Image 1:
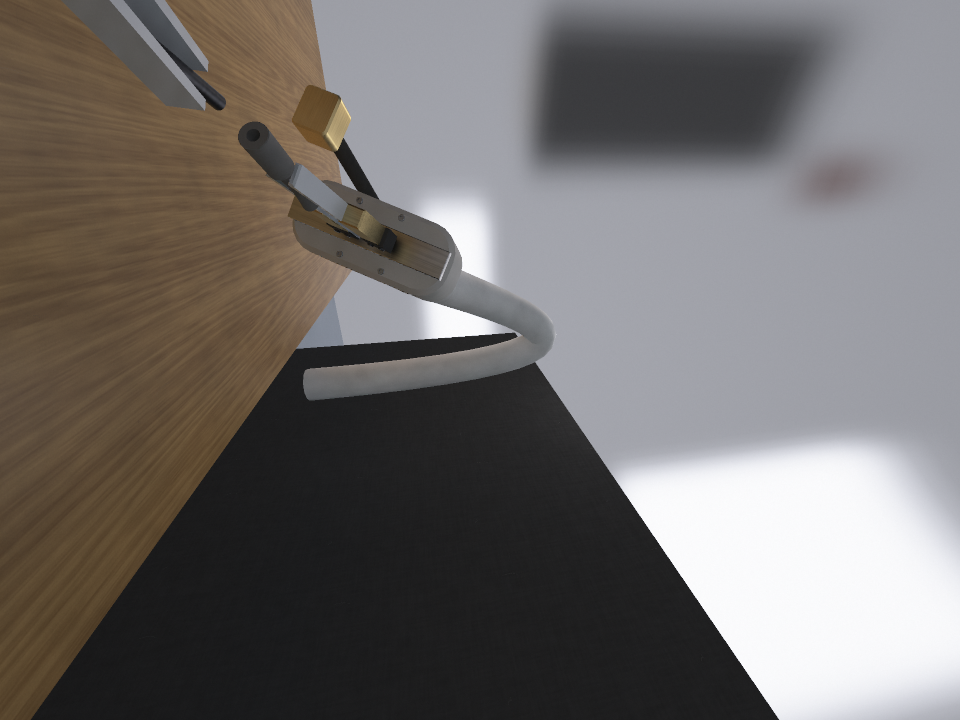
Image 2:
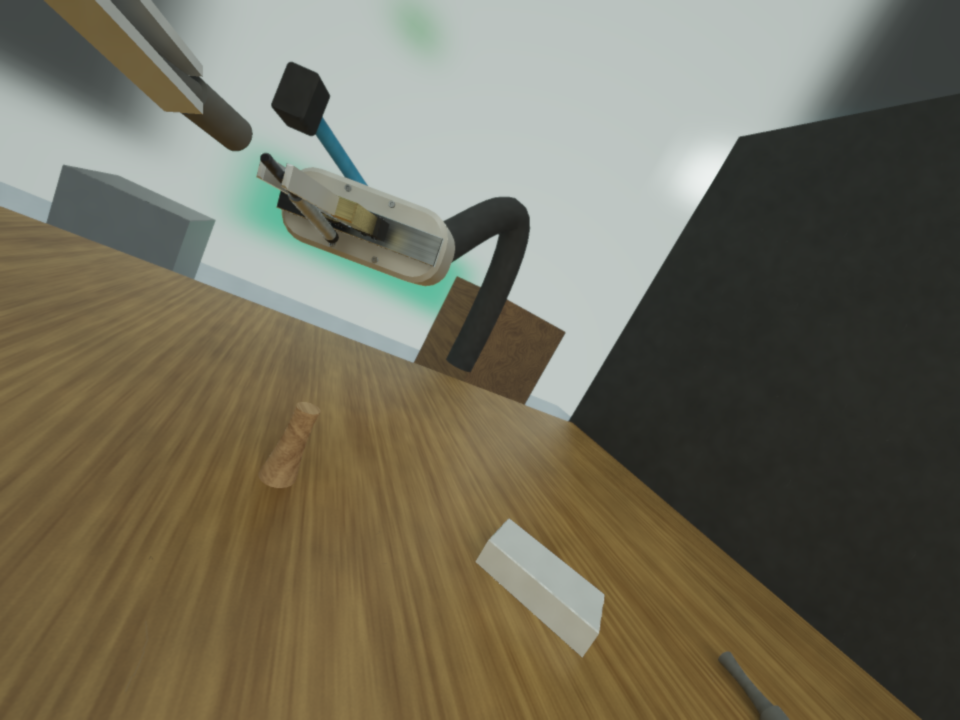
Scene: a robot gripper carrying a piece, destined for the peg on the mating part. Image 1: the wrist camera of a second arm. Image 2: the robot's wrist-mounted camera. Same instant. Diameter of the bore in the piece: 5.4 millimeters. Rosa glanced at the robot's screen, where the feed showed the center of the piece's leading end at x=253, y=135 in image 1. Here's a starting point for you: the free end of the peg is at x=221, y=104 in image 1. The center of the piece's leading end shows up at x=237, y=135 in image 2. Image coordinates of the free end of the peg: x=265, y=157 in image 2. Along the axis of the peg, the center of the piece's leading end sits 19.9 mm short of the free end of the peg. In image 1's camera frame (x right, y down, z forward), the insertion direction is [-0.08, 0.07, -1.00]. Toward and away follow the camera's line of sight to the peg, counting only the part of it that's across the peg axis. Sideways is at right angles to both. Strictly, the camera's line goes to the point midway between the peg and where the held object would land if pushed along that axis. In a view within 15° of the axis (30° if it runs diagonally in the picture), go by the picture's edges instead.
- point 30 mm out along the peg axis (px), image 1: x=278, y=151
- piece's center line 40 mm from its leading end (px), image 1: x=303, y=195
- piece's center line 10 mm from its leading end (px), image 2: x=214, y=115
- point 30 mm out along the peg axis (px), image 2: x=220, y=104
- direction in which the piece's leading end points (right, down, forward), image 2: [0.08, 0.01, 1.00]
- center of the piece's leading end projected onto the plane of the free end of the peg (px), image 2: x=264, y=166
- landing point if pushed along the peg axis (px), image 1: x=210, y=101
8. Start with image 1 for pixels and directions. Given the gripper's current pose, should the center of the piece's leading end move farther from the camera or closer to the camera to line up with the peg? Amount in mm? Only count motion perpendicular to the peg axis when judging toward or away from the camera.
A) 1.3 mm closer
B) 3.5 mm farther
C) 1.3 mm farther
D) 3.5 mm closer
D
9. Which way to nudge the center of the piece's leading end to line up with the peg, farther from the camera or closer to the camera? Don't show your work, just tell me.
closer
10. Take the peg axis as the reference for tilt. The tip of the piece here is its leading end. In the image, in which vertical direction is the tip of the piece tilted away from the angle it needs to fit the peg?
Up
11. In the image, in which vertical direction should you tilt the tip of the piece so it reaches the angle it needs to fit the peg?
Down
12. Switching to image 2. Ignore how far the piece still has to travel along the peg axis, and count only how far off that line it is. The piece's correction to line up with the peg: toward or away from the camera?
Away
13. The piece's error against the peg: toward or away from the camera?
Toward
